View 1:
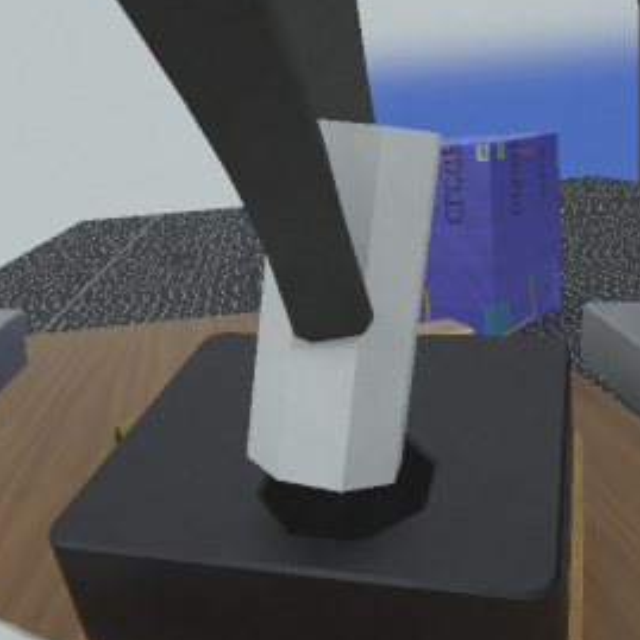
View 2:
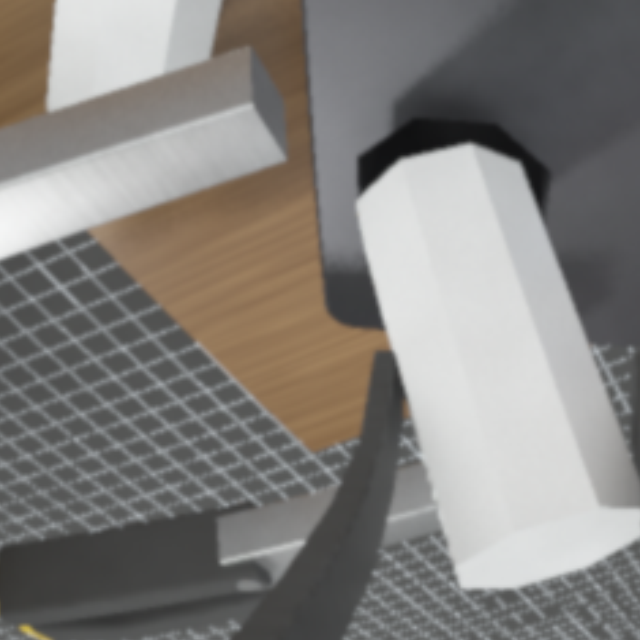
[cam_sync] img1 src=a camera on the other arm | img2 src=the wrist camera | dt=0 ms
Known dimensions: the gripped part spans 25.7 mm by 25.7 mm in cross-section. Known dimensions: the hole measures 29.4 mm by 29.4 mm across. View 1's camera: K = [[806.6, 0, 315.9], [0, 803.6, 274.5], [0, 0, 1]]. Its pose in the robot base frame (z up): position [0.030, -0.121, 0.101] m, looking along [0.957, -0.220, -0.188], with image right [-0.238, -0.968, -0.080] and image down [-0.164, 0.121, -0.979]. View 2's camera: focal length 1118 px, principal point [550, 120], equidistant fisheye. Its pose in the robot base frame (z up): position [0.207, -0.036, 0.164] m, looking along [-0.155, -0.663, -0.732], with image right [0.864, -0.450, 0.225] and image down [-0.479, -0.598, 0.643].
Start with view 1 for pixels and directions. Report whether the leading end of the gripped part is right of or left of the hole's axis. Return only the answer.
Left
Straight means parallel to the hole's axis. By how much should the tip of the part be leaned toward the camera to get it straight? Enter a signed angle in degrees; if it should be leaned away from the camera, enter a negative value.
-15°
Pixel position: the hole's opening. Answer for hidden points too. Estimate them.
[347, 477]
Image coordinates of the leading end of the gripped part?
[325, 458]
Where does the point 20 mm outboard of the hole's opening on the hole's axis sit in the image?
[331, 382]
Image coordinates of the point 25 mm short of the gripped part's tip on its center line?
[340, 320]
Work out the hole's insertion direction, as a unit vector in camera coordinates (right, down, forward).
[0.15, 0.90, 0.40]
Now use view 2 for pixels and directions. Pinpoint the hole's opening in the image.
[452, 193]
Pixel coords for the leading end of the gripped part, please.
[440, 202]
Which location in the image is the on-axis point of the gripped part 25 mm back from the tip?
[484, 340]
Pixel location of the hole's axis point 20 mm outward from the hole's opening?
[442, 287]
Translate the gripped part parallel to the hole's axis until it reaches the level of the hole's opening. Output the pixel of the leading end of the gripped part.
[443, 179]
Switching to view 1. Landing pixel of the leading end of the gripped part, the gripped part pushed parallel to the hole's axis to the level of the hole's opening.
[329, 481]
